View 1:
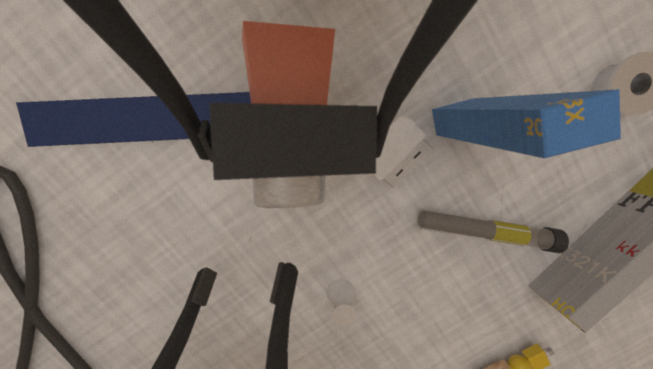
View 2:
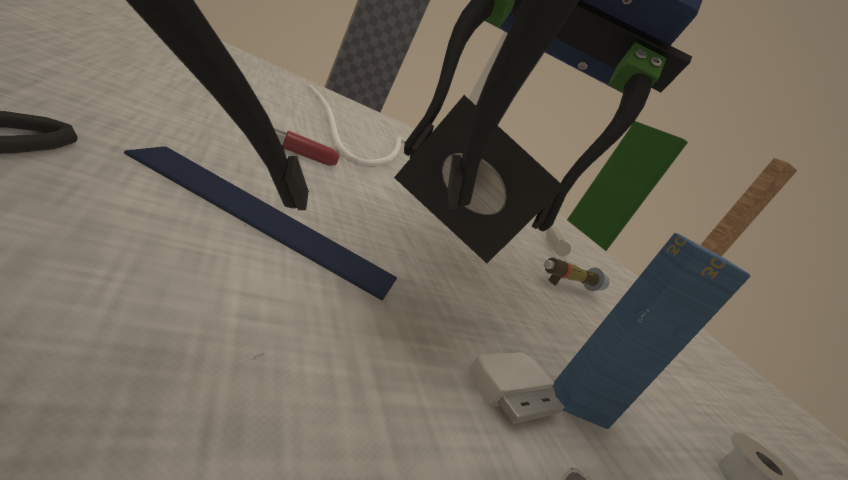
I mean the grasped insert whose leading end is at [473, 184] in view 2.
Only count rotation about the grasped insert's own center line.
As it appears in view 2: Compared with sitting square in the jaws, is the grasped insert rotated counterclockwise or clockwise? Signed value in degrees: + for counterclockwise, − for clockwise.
-13.2
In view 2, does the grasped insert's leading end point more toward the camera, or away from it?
toward
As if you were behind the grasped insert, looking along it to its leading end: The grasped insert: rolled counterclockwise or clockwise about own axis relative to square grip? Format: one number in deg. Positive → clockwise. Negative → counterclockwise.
-13.2
